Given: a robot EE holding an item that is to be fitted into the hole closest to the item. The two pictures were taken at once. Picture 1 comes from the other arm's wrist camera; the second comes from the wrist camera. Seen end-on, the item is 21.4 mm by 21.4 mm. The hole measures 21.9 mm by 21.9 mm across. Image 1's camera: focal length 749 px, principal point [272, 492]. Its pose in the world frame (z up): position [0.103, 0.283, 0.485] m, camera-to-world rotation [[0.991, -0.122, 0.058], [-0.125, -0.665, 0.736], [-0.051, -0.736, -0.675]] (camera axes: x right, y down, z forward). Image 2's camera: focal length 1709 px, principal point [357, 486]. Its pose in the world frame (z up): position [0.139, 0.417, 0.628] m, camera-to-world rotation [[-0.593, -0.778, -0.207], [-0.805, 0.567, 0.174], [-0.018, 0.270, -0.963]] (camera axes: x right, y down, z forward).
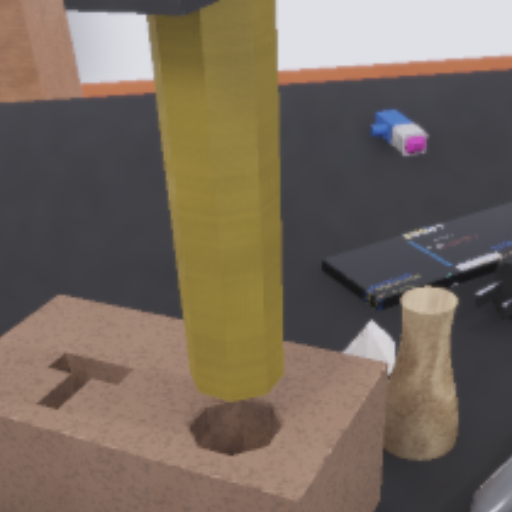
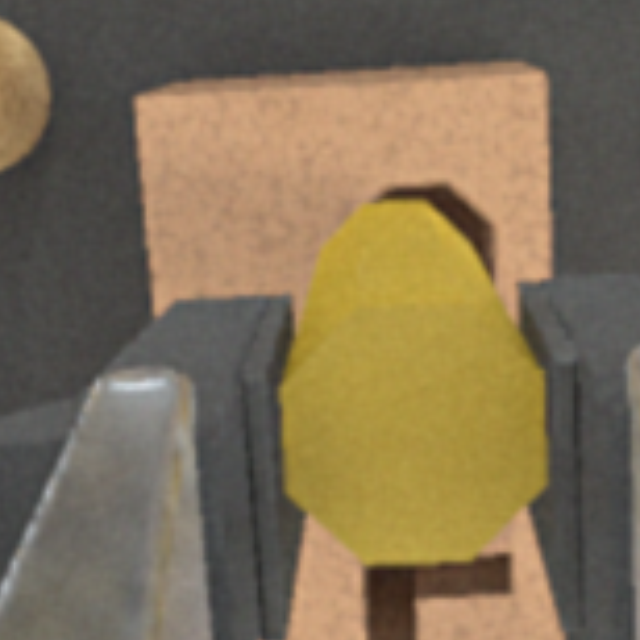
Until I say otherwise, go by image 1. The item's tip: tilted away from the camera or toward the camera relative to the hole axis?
away

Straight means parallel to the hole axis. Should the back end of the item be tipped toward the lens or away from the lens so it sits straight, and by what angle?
Away from the lens, 2°

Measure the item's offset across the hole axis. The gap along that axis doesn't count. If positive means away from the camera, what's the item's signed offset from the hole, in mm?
+3.5 mm

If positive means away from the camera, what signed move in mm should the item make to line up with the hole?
-3.5 mm
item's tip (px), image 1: [236, 373]
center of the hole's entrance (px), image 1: [235, 424]
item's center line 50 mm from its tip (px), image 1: [221, 165]
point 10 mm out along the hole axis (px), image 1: [231, 391]
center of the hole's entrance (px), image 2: [421, 260]
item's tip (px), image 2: [395, 277]
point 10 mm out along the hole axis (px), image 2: [422, 270]
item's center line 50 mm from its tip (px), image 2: [401, 328]
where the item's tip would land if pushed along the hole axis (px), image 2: [395, 264]
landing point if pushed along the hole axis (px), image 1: [240, 415]

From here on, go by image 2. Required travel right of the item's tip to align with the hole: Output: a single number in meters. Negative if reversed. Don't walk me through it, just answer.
0.0038

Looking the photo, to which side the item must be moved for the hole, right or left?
Right
